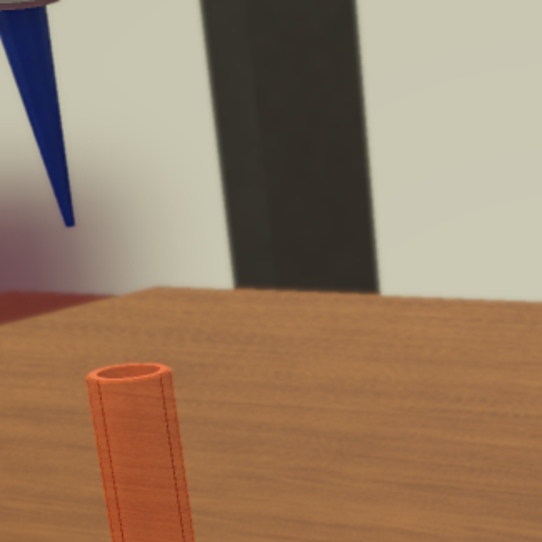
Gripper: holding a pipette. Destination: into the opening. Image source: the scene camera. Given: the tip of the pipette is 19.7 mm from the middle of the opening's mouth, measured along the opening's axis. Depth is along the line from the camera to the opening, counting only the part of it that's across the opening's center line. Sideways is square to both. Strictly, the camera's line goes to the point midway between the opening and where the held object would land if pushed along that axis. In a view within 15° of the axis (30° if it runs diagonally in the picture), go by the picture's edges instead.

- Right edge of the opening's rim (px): [159, 368]
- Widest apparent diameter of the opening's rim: 63 px
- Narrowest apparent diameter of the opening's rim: 12 px
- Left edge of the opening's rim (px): [96, 374]
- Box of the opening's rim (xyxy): [96, 364, 159, 378]

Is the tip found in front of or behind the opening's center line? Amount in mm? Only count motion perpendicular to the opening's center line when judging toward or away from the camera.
17.2 mm behind

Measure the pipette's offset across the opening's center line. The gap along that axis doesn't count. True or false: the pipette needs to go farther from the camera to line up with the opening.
False
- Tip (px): [70, 226]

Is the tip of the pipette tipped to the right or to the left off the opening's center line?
Right

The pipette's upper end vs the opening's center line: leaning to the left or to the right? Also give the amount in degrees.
4.0° left
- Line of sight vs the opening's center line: 78.4°
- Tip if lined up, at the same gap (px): [108, 236]

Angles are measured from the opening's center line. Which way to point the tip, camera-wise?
Toward the camera.

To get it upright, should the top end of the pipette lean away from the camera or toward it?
away
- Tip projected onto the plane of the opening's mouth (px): [90, 352]
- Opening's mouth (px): [128, 371]
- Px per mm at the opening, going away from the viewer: 1.4
